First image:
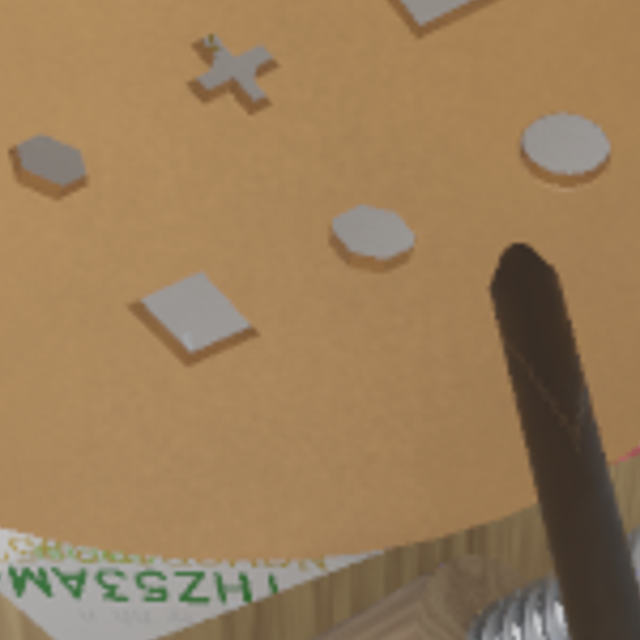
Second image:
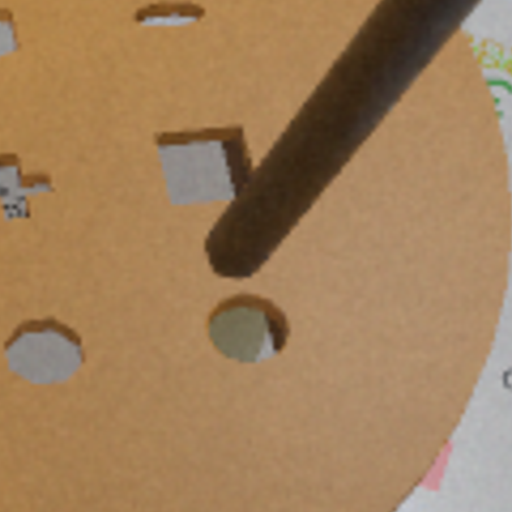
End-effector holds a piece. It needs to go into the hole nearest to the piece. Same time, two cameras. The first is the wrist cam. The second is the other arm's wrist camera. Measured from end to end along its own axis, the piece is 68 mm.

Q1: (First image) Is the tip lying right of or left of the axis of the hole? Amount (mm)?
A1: Left, 2.3 mm
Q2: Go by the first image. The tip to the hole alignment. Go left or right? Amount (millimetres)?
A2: Right, 2.3 mm
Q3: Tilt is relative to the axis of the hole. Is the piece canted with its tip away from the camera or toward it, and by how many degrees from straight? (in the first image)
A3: Tip toward the camera, 6°
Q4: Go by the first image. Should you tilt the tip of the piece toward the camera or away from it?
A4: away
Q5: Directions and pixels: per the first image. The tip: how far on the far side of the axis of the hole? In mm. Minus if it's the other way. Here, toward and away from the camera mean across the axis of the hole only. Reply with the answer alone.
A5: +2.0
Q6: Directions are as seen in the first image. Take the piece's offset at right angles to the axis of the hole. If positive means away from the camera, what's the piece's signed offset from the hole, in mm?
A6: +2.0 mm
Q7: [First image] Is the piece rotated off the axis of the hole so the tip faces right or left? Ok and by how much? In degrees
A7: Left, 16 degrees
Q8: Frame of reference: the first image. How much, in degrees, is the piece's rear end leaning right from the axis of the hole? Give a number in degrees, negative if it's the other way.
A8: +16
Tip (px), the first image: (516, 253)
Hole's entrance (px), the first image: (565, 152)
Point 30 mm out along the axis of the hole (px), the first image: (528, 474)
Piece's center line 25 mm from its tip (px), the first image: (594, 571)
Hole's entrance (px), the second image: (247, 327)
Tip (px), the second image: (223, 264)
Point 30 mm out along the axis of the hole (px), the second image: (311, 51)
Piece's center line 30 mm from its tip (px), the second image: (382, 60)
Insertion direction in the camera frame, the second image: [-0.04, 0.42, 0.91]
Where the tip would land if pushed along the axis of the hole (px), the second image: (209, 333)
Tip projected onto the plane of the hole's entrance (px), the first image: (527, 171)
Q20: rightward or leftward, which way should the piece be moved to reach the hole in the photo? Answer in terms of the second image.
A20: rightward
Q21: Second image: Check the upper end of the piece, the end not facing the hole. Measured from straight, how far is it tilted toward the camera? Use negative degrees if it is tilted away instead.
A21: 10°
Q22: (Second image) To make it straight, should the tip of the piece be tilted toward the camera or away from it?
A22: The tip should be tilted 10° toward the camera.
